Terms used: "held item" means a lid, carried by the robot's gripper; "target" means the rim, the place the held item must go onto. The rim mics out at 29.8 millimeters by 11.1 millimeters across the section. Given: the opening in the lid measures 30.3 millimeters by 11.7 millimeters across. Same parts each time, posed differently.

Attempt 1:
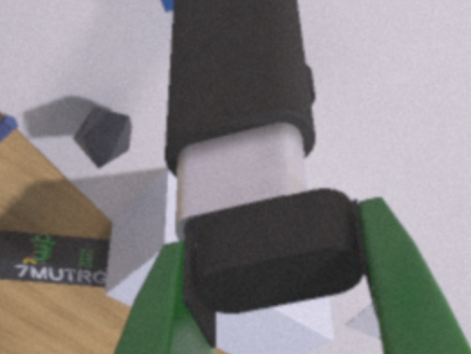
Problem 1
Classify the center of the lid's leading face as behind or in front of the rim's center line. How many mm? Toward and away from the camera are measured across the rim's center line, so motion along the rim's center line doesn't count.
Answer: 1.7 mm in front
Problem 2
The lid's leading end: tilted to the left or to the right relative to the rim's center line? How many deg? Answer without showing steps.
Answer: 0°

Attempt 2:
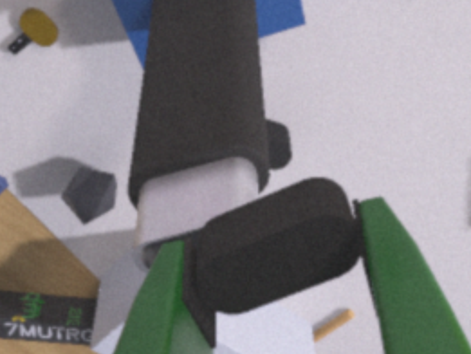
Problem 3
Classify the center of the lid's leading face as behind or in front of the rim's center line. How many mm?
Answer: 9.0 mm in front

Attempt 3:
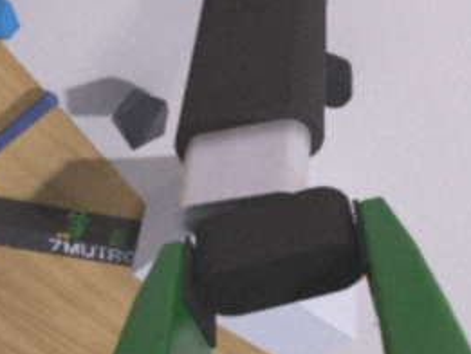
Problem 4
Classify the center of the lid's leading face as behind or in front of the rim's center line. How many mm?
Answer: 2.6 mm in front
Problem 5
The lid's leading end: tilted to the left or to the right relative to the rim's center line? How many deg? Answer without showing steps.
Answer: 9° left
